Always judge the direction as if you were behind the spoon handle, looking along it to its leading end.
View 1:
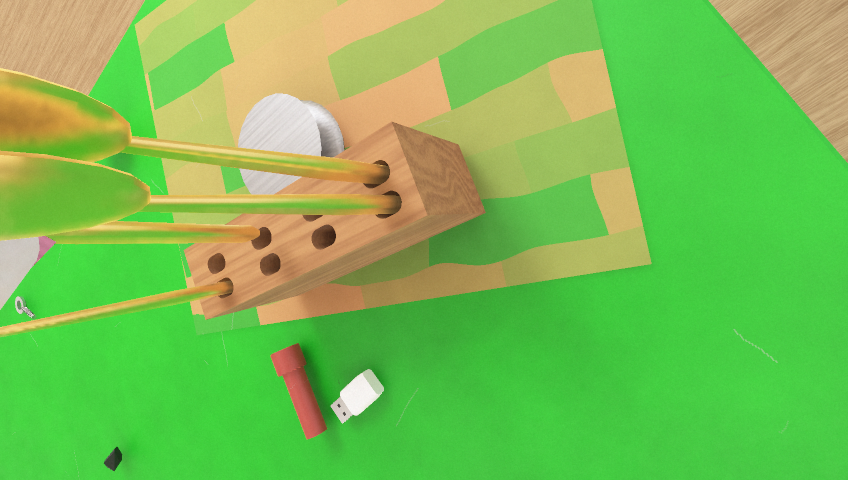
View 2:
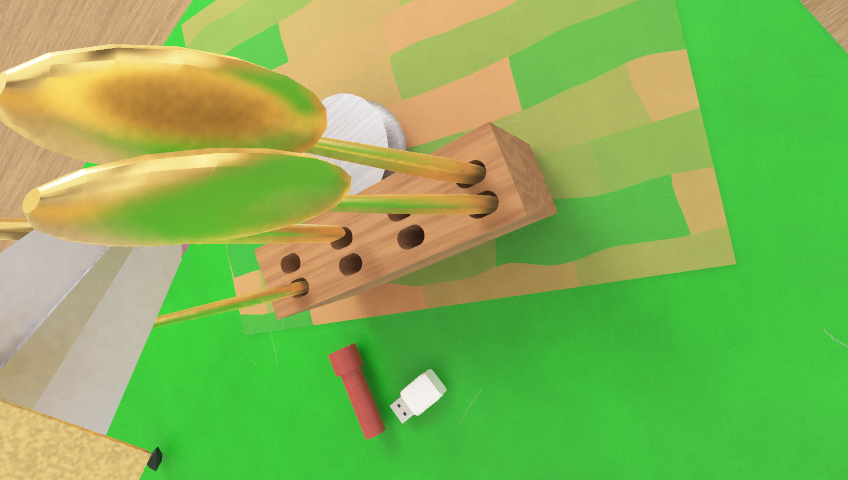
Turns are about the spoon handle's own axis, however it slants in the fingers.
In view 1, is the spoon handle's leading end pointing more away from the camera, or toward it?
Away
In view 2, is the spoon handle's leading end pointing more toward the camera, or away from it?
Away
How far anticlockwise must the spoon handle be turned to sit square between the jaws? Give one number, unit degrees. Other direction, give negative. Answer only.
0
